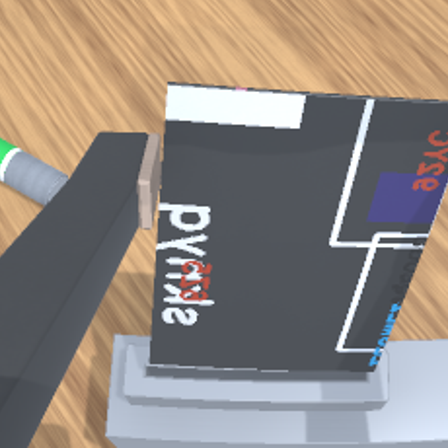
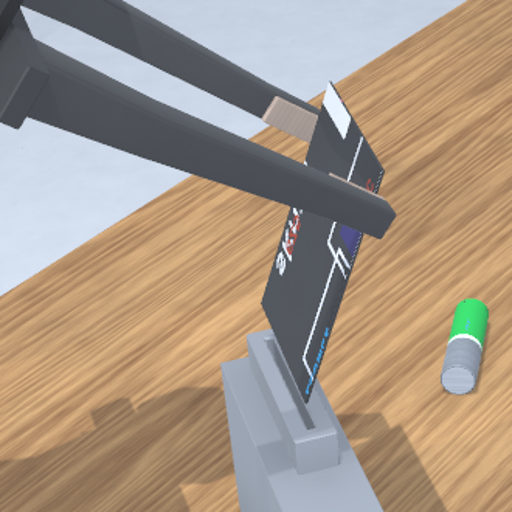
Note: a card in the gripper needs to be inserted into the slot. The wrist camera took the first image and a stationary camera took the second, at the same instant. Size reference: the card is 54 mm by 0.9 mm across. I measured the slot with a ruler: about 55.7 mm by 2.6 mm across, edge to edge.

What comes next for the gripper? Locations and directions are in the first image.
Swing the card's top 6° left and 19° down in the image, pivoting on its leading end. Move the card 1.3 mm left and 1.3 mm up in the image. Then slide it straight in.
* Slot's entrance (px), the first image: (256, 374)
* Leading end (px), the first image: (263, 368)
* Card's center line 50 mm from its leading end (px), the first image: (295, 233)
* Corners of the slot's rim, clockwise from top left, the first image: (146, 365), (367, 370), (367, 380), (145, 375)
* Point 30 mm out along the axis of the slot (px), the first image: (259, 345)
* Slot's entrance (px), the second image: (289, 380)
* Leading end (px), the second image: (283, 352)
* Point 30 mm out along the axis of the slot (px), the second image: (280, 303)
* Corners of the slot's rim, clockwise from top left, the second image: (265, 338), (272, 336), (315, 426), (307, 428)
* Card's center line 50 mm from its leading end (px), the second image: (324, 223)
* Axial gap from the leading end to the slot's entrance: 12.5 mm
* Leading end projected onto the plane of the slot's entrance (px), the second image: (286, 384)
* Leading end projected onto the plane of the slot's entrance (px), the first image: (262, 379)
